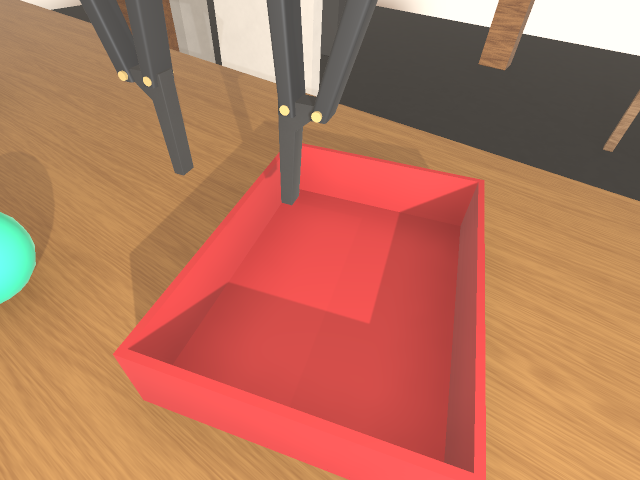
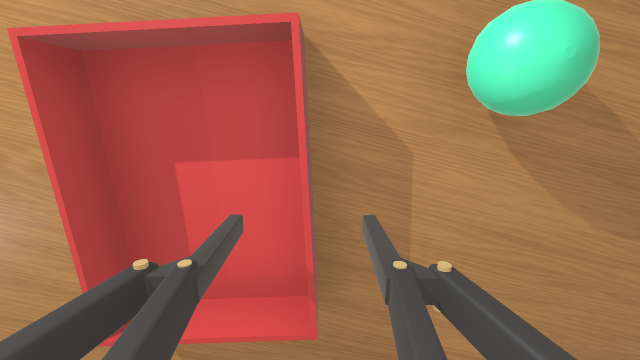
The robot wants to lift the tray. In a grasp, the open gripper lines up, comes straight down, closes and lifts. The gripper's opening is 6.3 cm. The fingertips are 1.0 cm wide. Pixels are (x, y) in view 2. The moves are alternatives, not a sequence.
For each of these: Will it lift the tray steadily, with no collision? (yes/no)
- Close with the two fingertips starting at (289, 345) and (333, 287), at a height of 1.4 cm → no
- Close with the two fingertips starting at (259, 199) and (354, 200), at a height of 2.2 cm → yes
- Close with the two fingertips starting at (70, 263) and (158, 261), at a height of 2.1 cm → yes
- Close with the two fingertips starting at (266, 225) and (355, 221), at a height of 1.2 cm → yes
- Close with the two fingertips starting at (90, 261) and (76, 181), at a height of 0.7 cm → no
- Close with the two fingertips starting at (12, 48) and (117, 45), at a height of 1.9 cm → no
